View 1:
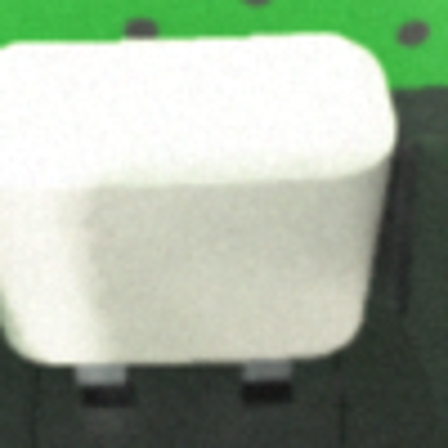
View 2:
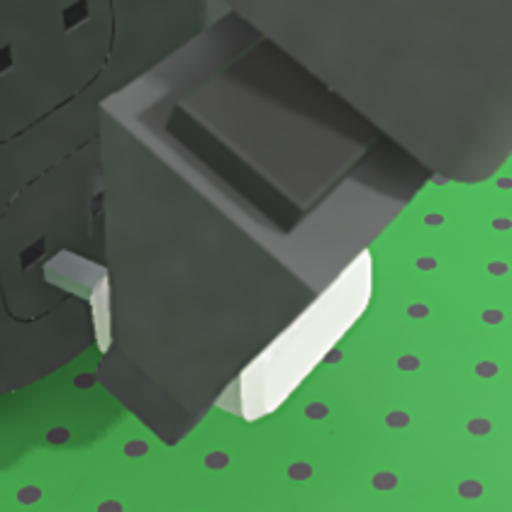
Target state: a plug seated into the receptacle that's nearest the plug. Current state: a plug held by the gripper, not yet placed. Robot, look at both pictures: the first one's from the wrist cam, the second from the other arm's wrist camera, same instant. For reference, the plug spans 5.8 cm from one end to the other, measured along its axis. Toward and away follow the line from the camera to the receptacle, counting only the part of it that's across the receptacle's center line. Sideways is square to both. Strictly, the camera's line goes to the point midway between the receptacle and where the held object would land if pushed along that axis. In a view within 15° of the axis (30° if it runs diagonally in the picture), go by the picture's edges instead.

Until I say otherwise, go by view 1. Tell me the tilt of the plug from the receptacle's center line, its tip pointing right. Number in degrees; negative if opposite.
1

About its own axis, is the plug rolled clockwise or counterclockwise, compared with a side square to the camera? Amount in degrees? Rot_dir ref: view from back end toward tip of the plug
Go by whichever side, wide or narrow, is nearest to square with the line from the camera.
1° clockwise

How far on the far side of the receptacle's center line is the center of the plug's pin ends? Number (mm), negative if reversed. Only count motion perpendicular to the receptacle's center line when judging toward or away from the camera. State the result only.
0.8
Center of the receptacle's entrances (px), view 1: (187, 391)
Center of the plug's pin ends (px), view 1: (184, 371)
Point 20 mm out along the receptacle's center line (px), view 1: (188, 321)
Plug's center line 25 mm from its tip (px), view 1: (180, 275)
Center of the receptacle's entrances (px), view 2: (69, 227)
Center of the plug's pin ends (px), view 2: (87, 236)
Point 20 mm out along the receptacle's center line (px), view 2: (141, 259)
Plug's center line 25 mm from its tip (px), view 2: (181, 275)
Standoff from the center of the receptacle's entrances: 4.6 mm
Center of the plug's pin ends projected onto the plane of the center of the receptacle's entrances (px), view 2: (71, 229)
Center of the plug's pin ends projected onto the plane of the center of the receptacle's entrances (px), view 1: (184, 386)

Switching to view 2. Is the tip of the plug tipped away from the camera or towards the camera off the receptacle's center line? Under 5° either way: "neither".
neither

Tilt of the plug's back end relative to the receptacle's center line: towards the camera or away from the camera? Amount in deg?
1° away
